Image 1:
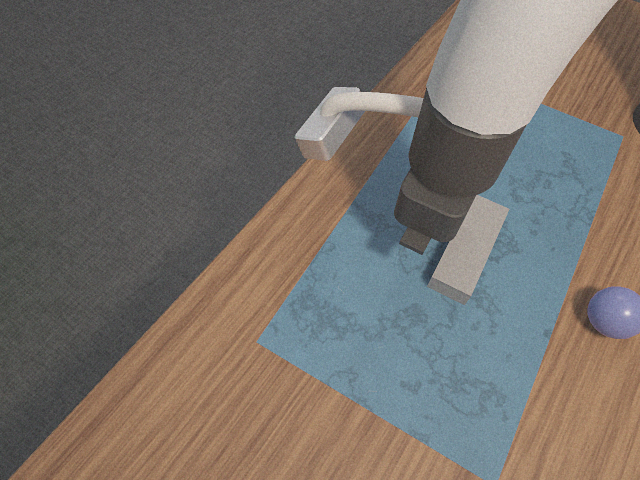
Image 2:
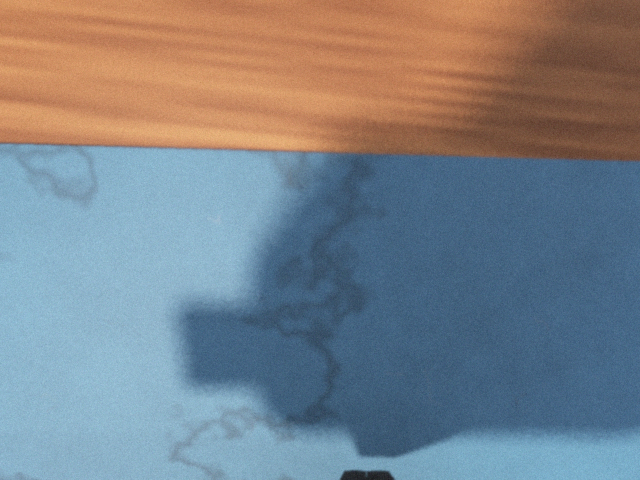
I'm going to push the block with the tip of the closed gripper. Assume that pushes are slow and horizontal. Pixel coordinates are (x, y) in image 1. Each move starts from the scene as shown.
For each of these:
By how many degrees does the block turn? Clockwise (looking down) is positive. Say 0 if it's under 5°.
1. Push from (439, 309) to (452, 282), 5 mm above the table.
0
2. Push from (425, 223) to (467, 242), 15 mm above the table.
0
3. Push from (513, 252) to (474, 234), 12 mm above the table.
-21
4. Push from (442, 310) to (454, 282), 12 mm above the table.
0
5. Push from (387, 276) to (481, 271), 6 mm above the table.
-45
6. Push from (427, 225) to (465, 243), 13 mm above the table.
0
